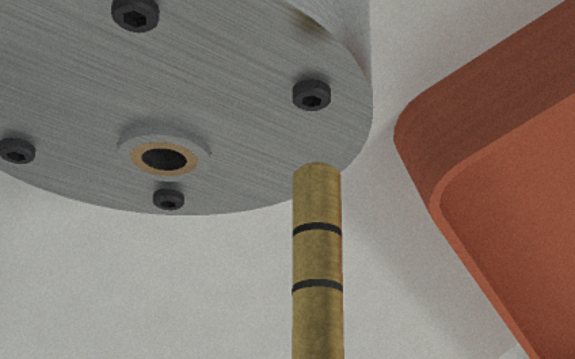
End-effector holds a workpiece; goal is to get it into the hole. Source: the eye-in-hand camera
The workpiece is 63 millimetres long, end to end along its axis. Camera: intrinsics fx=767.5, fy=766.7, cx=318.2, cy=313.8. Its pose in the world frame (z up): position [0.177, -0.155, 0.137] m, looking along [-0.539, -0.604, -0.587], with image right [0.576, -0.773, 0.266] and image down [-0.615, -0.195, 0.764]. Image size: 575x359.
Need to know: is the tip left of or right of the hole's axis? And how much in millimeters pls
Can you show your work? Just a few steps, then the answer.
Tip at (316, 170), hole at (164, 159)
Gap along the axis ≈ 9.5 mm
Pushed straight in, it lands at (316, 107)
Its miss has a component of 149.8 px right
Scale that way ≈ 7.01 px/mm
Offset = 149.8 / 7.01 = 21.4 mm
Final answer: 21.4 mm right
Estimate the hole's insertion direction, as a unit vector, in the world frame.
[0.41, 0.00, -0.91]
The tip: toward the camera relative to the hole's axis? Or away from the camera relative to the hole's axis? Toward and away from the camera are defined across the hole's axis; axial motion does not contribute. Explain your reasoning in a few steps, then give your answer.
Tip at (316, 170), hole at (164, 159)
Gap along the axis ≈ 9.5 mm
Pushed straight in, it lands at (316, 107)
Its miss has a component of 60.2 px toward the camera
Scale that way ≈ 3.71 px/mm
Offset = 60.2 / 3.71 = 16.2 mm
Final answer: Toward
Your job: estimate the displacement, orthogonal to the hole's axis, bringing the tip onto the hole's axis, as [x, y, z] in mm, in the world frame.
[-23.0, 9.3, -10.3]
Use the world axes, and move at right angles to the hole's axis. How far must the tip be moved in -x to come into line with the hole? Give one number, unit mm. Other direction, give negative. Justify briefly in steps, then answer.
Move right ≈ -21.4 mm, along [0.49, -0.84, 0.22]
Move away from the camera ≈ 16.2 mm, along [-0.77, -0.54, -0.35]
x: -21.4 × 0.49 + 16.2 × -0.77 = -23.0 mm
Final answer: +23.0
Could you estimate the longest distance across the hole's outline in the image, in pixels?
46
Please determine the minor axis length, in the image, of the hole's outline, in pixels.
22
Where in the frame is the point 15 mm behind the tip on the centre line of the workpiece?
(317, 276)
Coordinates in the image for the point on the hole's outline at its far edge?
(165, 170)
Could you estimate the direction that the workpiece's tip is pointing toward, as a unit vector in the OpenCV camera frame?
[-0.01, -0.95, 0.32]
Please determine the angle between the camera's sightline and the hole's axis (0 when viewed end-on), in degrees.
61
